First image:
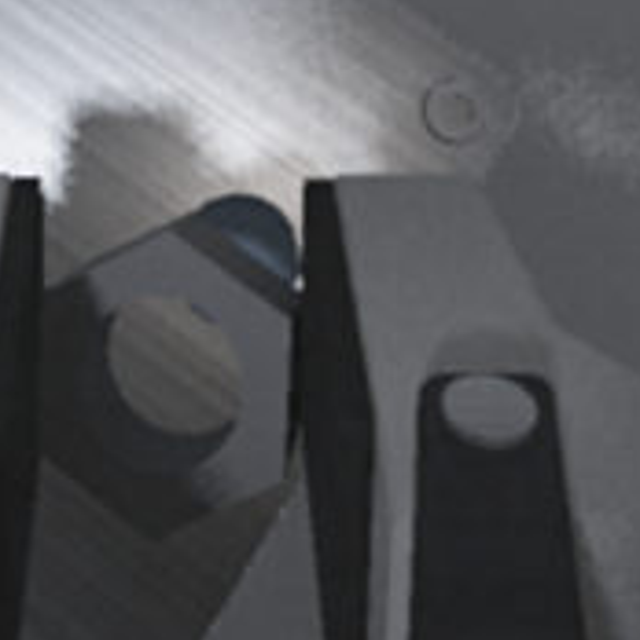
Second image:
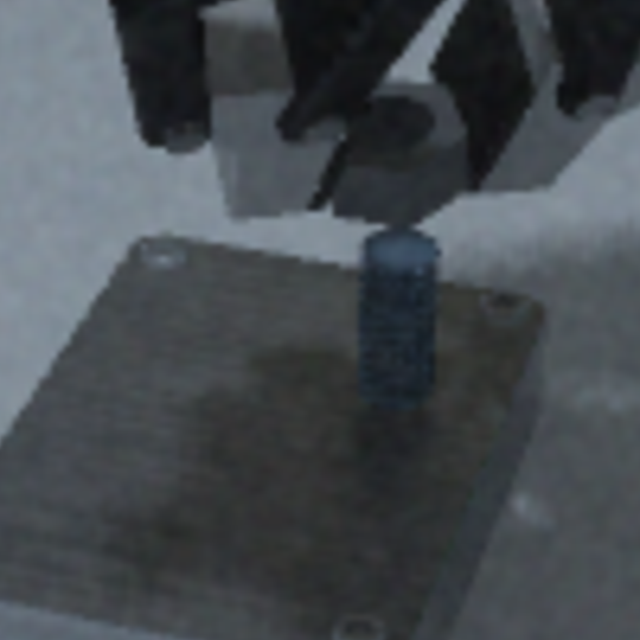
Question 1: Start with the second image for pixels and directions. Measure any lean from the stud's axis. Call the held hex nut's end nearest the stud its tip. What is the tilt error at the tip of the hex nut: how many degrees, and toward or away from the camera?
9° away from the camera
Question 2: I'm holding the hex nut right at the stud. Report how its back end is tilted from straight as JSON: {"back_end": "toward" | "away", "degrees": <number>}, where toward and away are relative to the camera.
{"back_end": "toward", "degrees": 9}
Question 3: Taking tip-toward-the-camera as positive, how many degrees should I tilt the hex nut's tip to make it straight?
9 degrees
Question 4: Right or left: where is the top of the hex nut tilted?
left
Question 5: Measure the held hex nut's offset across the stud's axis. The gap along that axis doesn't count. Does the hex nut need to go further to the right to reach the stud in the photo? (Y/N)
Y
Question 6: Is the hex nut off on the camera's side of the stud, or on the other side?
the camera's side
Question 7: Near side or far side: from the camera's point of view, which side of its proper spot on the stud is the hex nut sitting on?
Near side
